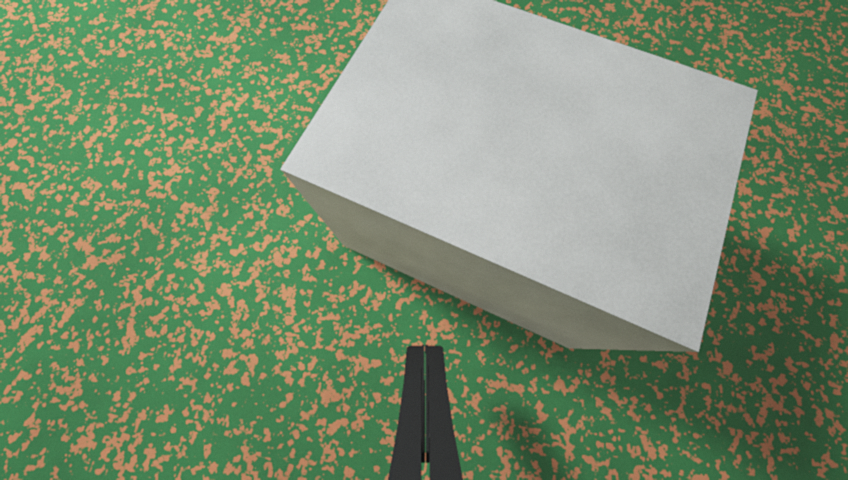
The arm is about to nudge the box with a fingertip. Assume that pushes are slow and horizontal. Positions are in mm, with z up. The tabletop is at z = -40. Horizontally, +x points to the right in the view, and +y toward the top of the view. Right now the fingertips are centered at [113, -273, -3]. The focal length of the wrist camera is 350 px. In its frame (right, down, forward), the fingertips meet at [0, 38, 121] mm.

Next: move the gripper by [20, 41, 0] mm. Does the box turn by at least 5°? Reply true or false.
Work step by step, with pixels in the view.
The push goes from [424, 349] to [477, 237].
In the view, it goes mostly up.
The center of mass is at [499, 187].
The push's line passes through the center of mass.
Pushing up, through the center of mass, slides it with almost no turn.
Answer: false

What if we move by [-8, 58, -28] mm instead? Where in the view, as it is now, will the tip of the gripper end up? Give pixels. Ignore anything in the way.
[407, 219]

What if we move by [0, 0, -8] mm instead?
[424, 349]

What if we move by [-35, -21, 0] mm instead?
[319, 417]
